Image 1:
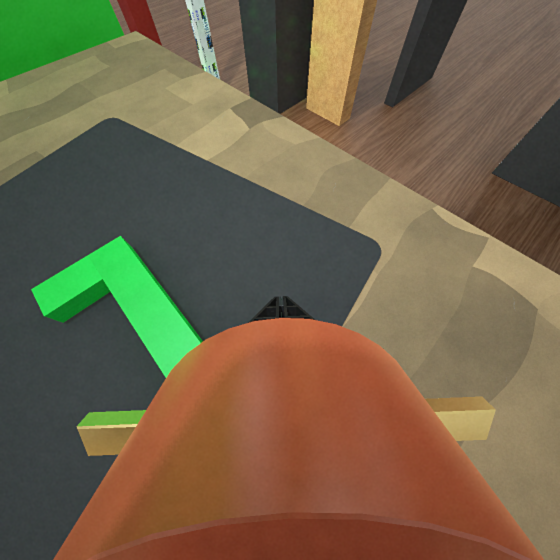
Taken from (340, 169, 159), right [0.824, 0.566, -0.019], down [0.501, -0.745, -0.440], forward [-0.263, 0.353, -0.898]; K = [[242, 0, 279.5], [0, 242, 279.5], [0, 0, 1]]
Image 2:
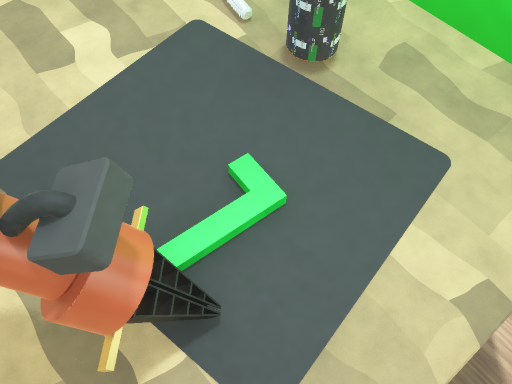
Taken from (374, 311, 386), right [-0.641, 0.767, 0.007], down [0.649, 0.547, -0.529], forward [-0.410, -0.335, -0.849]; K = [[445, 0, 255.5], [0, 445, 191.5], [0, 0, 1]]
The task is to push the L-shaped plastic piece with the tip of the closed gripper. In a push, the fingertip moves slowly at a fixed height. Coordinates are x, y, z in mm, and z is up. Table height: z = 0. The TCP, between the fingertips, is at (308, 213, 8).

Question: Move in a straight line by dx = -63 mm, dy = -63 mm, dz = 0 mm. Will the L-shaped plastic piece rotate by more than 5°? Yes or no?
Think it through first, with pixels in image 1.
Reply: The push goes from (281, 307) to (144, 332).
In image 1, it goes mostly left.
The center of mass is at (136, 307).
The push's line passes below the center of mass.
Pushing left, below the center of mass, turns it clockwise.
Answer: Yes

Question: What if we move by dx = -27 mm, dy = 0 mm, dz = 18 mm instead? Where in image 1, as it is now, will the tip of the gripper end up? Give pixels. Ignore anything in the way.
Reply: (245, 274)

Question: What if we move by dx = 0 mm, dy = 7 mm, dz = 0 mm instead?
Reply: (287, 299)
